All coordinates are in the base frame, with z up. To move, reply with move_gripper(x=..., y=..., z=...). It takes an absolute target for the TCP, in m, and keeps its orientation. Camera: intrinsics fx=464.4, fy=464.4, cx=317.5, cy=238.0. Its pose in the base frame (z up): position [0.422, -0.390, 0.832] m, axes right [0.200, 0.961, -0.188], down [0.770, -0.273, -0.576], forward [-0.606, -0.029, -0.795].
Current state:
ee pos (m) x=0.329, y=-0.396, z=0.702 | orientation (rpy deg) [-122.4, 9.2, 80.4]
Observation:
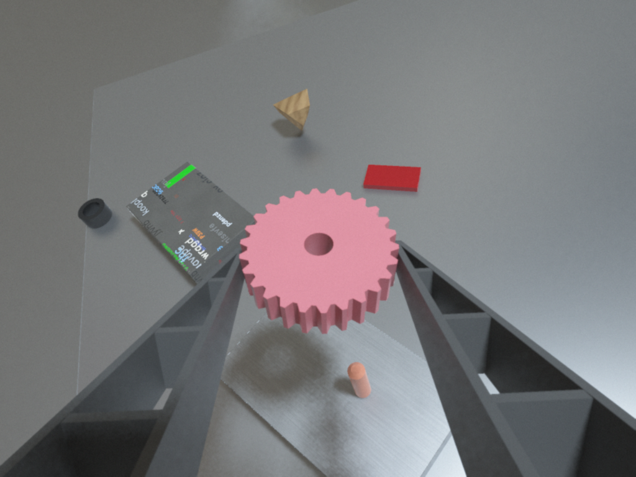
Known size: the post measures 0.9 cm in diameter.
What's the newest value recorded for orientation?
[-122.4, 9.2, 80.4]
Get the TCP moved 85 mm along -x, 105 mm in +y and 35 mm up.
move_gripper(x=0.244, y=-0.291, z=0.737)
